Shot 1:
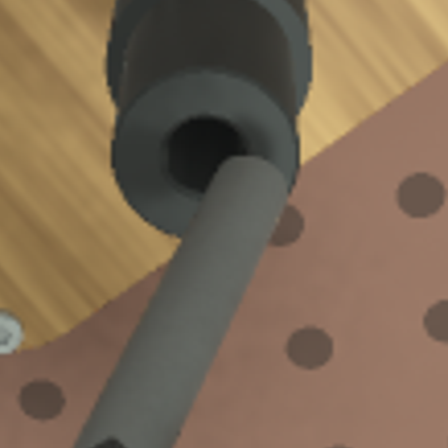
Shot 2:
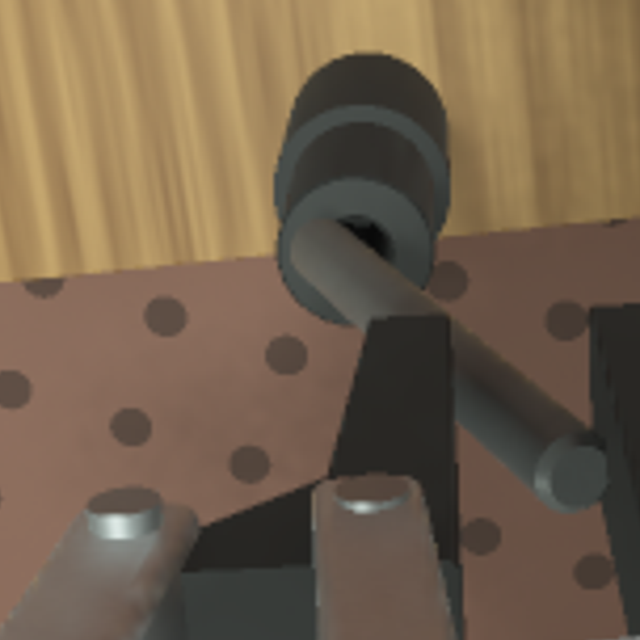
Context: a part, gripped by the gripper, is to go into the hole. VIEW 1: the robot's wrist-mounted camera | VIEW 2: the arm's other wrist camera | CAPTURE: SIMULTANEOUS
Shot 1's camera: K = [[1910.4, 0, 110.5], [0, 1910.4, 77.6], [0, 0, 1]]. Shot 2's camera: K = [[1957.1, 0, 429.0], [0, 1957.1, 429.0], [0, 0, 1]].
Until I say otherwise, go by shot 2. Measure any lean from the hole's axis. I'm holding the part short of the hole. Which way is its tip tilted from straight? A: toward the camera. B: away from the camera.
B
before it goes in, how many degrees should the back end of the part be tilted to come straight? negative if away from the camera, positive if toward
-4°
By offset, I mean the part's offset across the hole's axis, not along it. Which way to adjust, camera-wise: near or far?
Far.
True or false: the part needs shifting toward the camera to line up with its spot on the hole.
False
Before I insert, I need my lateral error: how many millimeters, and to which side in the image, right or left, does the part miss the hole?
4.0 mm, left
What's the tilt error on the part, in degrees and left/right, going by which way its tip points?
20° left
